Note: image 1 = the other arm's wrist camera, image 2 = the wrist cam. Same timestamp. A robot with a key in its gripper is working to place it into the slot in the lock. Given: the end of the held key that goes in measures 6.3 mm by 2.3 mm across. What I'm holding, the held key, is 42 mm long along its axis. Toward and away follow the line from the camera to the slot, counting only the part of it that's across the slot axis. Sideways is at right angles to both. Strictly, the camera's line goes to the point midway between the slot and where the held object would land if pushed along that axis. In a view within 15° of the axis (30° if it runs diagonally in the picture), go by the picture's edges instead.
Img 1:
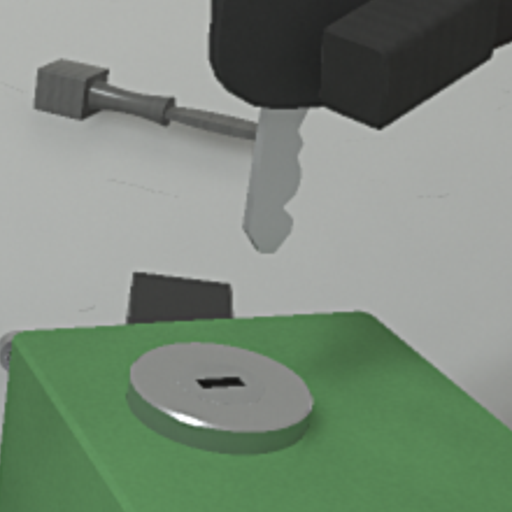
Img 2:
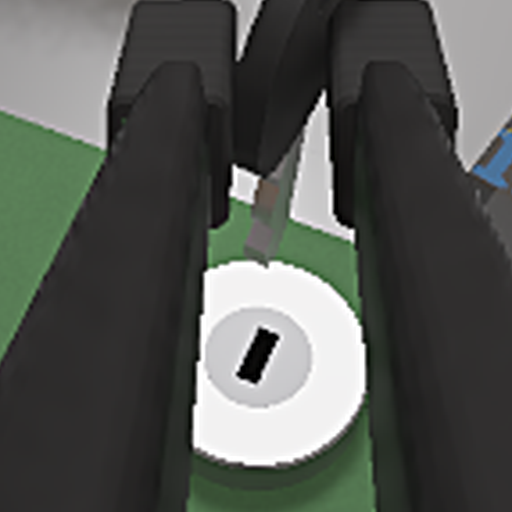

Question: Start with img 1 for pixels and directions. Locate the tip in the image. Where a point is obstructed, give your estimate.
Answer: (264, 250)

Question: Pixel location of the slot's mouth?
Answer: (220, 382)

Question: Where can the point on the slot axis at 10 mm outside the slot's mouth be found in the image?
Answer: (233, 319)

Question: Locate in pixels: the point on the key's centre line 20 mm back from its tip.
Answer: (288, 104)

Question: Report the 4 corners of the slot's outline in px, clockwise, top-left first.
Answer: (194, 379), (238, 376), (246, 385), (202, 388)

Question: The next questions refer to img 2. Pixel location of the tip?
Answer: (261, 258)

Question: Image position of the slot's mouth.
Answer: (258, 355)

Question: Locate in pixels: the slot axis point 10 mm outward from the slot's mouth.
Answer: (262, 296)

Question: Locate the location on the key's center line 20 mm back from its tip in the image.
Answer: (286, 122)

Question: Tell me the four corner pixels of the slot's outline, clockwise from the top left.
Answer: (258, 326), (280, 335), (257, 385), (235, 376)

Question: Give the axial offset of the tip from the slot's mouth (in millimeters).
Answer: 20.0

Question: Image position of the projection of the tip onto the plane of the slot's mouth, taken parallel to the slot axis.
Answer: (252, 380)

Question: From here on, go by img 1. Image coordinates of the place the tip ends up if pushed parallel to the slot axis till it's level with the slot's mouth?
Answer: (237, 379)

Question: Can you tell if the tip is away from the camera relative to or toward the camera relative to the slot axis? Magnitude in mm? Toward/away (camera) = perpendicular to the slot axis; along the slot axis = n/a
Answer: 2.0 mm away

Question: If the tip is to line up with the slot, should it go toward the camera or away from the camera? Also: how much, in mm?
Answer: 2.0 mm toward

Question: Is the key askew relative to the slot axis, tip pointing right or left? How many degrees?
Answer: 2° right

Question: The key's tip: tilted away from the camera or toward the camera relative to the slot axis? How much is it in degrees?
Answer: 3° toward

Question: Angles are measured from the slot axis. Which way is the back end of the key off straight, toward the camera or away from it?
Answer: Away from the camera, by 3°.

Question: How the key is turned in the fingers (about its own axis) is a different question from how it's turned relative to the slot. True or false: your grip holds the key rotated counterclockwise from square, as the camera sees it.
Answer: False

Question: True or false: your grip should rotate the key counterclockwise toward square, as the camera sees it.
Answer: True

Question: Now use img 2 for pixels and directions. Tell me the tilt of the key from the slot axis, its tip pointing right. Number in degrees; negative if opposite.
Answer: -4

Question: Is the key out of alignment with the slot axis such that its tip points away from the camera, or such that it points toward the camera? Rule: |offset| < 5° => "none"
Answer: none
